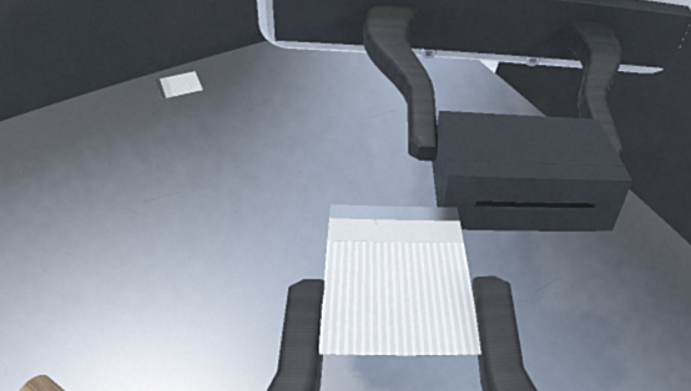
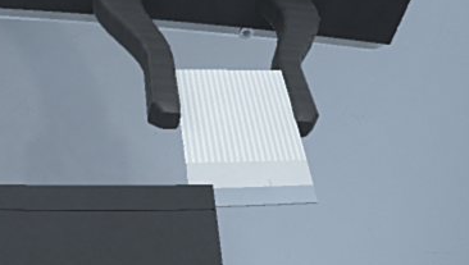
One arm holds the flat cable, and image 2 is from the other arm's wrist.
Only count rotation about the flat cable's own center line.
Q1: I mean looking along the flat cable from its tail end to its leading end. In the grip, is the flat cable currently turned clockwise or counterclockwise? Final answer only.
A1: Clockwise
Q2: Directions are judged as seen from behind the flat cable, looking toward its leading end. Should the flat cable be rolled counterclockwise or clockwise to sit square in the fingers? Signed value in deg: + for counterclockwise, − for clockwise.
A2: 4.4
